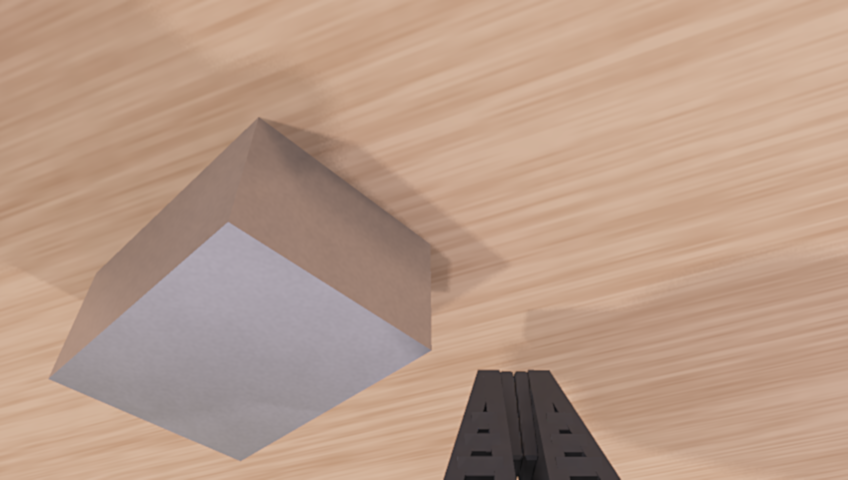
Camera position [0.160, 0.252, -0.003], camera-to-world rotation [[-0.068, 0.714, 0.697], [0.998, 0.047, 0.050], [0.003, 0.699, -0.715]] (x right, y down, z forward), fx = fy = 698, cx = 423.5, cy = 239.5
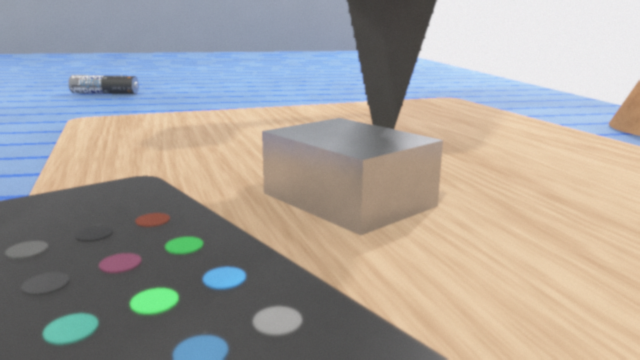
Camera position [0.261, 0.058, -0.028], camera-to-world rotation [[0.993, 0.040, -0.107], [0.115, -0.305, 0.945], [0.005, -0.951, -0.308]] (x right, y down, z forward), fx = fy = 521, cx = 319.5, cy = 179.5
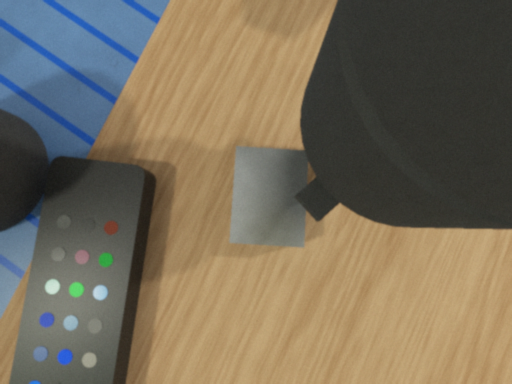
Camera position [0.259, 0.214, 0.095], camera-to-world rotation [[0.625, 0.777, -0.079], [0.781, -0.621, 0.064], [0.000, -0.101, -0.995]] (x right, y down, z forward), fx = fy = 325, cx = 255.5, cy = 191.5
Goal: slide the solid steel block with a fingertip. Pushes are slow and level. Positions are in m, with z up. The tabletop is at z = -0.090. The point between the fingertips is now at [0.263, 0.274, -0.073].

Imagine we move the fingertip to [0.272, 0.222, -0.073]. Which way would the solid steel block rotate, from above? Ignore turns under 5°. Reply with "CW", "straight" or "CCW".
CW

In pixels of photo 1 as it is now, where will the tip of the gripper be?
[216, 401]

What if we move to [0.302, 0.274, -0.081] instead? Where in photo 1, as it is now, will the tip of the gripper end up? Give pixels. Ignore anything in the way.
[480, 457]

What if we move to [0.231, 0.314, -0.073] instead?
[811, 267]
